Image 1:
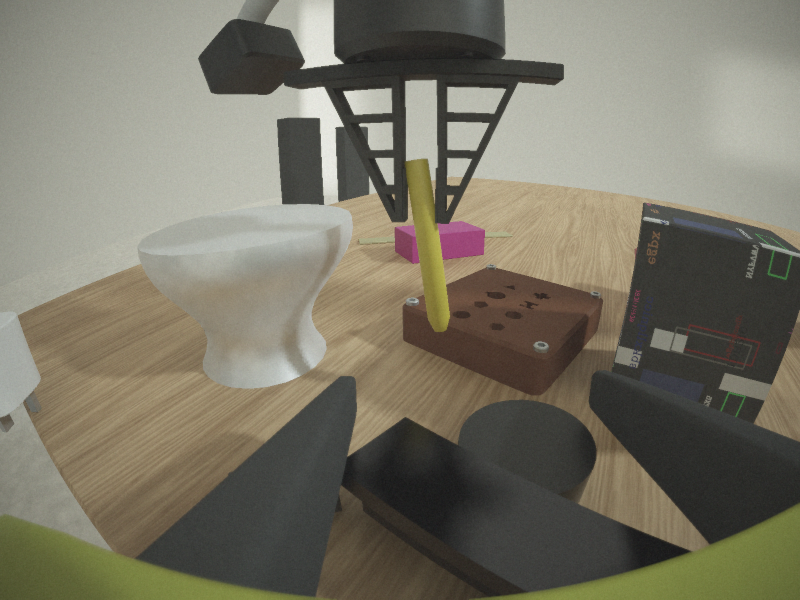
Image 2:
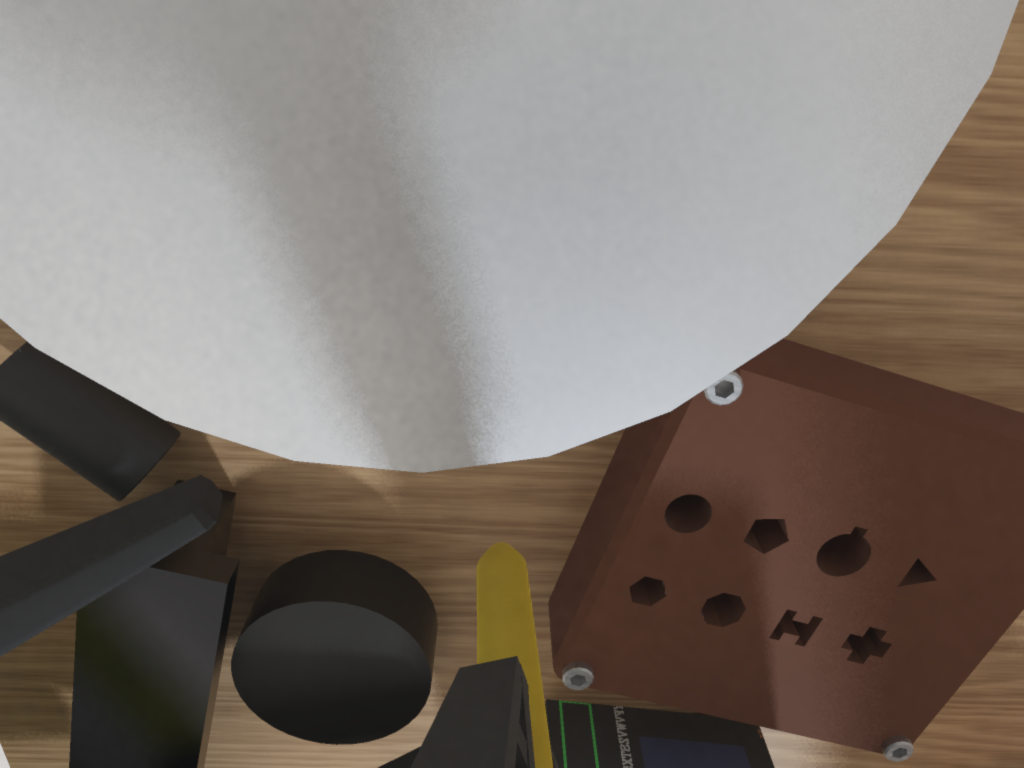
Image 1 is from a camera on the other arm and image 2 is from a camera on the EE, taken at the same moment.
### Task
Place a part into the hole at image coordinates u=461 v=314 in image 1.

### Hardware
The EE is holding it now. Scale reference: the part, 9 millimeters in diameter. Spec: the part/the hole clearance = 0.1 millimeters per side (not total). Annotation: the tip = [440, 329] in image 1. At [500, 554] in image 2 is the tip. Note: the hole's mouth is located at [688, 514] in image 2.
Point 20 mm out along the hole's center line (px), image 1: [463, 276]
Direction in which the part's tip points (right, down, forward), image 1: [0.15, 0.94, 0.29]
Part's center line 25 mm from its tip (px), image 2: [506, 637]
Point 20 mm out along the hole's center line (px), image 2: [714, 584]
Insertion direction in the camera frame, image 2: [-0.01, -0.44, 0.90]
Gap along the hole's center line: 9 mm
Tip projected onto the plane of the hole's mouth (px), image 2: [501, 524]
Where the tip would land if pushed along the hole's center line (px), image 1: [439, 349]

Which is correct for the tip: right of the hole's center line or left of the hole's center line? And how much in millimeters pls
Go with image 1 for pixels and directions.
Left, 9 mm

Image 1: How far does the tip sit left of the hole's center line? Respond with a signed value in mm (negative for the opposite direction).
9

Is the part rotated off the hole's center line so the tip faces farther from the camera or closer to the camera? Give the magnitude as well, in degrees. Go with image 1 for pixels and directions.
Closer, 5.3 deg

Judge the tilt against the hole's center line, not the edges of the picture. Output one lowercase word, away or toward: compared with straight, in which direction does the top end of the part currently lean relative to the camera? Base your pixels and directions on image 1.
away

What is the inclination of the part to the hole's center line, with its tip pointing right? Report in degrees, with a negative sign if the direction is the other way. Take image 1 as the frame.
8.8

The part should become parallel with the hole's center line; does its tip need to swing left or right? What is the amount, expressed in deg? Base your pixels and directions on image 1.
Left, 8.8 deg

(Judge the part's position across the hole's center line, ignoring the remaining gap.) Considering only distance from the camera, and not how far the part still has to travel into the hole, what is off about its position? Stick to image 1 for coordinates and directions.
It is too close to the camera

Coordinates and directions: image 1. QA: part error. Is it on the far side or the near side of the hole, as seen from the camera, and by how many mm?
Near side, 35 mm
